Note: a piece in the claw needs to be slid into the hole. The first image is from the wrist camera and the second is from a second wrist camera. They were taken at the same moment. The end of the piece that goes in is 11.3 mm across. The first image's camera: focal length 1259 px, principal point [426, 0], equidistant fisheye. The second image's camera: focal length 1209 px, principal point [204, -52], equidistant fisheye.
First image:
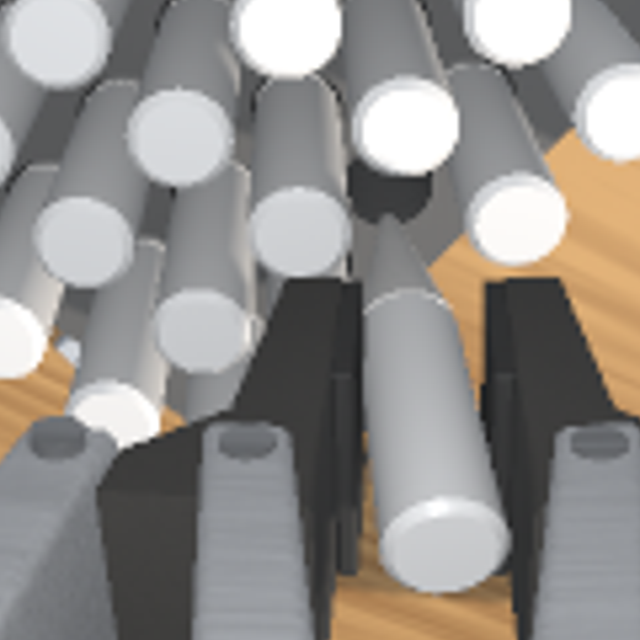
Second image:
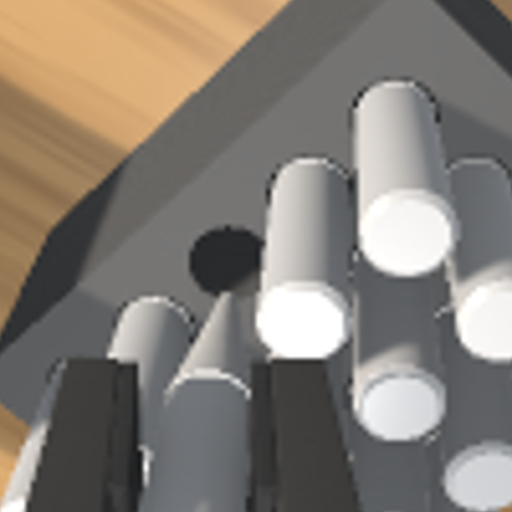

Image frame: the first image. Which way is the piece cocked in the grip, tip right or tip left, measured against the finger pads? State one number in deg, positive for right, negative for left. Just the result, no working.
-6

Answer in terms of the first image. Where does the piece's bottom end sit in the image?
[388, 221]

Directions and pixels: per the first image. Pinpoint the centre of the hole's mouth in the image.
[387, 185]

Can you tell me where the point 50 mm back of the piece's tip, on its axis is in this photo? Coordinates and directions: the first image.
[427, 450]

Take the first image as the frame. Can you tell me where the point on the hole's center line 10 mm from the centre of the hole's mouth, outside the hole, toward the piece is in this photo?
[393, 217]

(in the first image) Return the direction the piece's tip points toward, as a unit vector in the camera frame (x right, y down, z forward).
[-0.10, -0.29, 0.95]

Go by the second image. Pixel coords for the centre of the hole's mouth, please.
[230, 264]

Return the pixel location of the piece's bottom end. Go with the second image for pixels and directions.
[229, 298]

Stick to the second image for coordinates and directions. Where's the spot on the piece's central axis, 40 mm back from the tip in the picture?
[199, 467]

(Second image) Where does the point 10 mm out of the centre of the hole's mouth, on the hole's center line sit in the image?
[225, 296]

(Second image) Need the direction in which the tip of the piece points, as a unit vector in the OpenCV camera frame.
[0.10, -0.23, 0.97]

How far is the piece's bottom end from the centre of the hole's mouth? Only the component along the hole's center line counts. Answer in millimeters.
11 mm

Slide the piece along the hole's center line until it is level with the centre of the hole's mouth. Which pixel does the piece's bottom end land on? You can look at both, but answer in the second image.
[235, 263]

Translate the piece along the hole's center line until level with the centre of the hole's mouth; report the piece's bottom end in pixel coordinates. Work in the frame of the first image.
[382, 187]
